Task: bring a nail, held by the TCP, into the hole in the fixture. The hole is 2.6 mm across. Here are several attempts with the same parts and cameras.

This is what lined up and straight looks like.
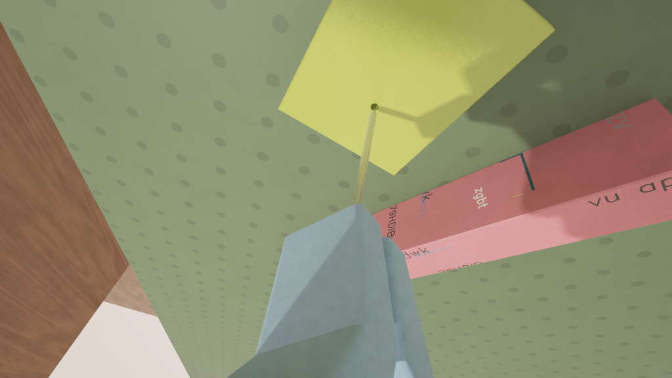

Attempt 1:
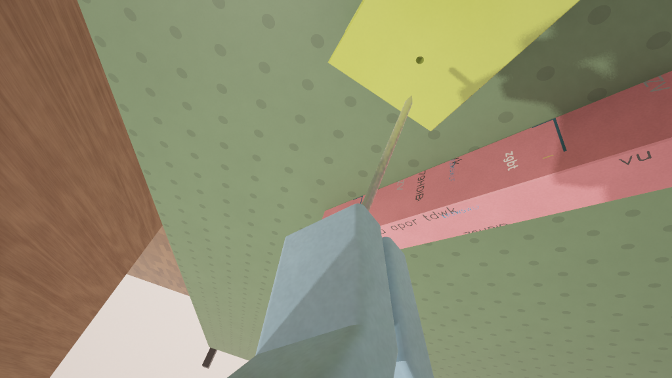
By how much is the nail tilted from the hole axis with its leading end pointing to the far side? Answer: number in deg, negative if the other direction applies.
-5

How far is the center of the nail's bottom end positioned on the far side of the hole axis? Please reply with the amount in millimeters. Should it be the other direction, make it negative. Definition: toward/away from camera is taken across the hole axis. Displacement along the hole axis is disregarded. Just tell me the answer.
-1
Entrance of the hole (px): (419, 60)
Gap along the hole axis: 23 mm

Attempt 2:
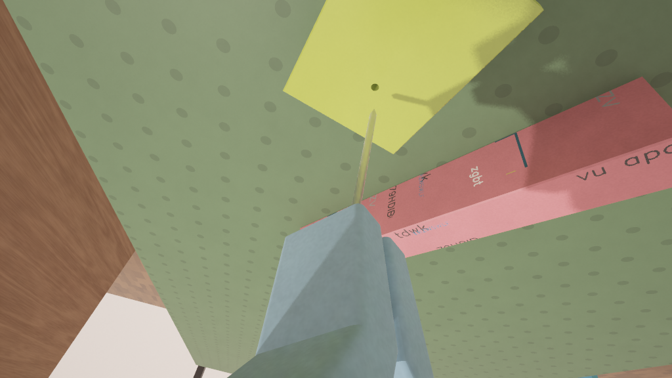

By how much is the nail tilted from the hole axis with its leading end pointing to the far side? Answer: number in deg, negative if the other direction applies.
2

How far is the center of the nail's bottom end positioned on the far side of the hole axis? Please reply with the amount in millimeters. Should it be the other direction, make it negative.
1
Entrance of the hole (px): (374, 87)
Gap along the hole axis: 10 mm

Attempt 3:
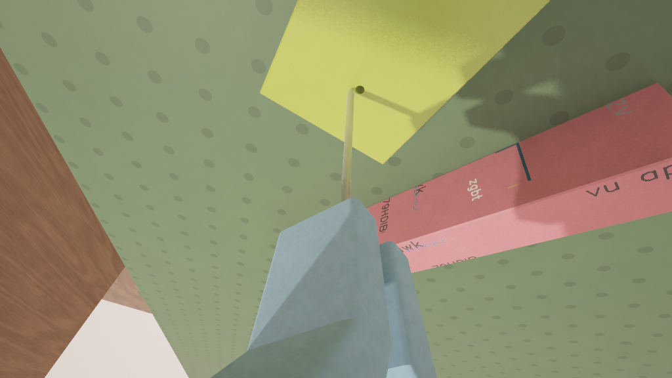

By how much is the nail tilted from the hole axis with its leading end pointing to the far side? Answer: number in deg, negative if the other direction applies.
-4
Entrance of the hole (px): (360, 89)
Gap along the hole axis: 0 mm

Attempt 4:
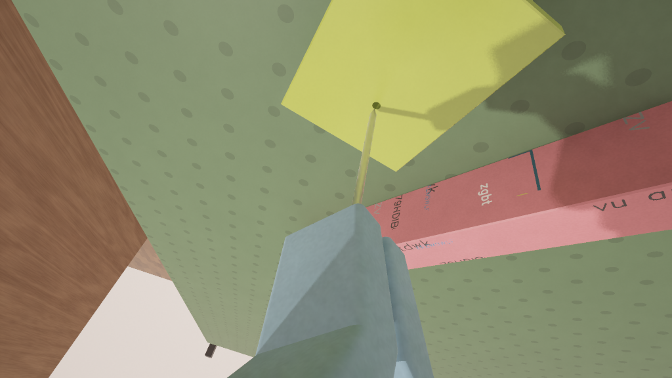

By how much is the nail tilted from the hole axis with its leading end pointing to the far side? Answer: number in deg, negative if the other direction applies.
5

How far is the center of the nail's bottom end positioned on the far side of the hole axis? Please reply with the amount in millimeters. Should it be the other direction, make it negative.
1
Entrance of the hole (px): (376, 105)
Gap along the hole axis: 1 mm

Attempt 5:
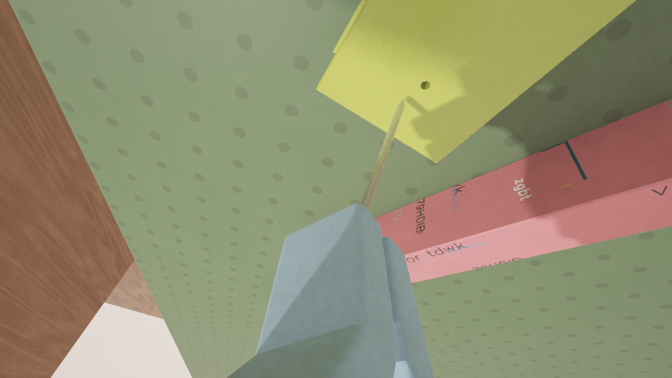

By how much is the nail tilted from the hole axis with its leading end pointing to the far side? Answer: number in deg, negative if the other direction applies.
-4

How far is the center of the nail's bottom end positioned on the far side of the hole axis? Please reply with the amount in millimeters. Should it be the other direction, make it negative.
3
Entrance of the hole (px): (425, 85)
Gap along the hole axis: 2 mm
